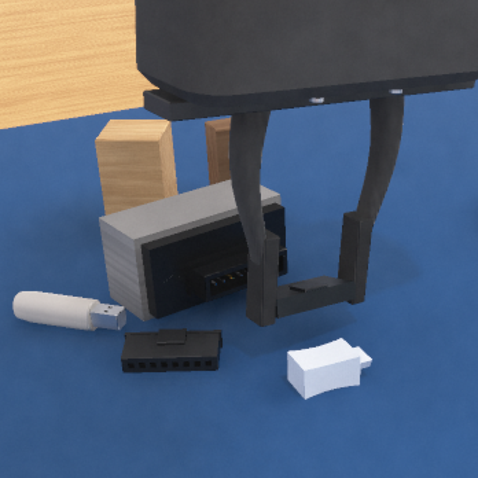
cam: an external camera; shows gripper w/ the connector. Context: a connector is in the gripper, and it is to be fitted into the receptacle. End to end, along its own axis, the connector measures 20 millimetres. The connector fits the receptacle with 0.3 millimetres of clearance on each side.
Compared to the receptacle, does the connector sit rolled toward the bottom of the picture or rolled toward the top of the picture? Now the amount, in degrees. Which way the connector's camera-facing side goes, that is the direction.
up, 6 degrees

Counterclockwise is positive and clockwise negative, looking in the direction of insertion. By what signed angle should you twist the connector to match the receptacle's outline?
+6°

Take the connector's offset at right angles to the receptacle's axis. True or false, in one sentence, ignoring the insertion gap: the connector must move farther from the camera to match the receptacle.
False, it must not move farther from the camera.

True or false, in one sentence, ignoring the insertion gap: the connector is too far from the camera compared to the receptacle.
True, it is too far from the camera.

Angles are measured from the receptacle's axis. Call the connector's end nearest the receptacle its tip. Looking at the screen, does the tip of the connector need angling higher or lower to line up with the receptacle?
Higher

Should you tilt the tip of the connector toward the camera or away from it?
toward

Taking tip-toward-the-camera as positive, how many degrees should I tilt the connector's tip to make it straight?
8 degrees

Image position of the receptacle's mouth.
(247, 275)

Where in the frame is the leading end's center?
(288, 292)

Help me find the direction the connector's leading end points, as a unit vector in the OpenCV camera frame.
[-0.59, -0.26, 0.76]

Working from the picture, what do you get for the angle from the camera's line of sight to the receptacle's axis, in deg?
41 degrees

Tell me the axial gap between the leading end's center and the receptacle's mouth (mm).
22.9 mm

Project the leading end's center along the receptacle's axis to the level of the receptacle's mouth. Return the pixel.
(254, 272)

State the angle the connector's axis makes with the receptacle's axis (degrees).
13 degrees
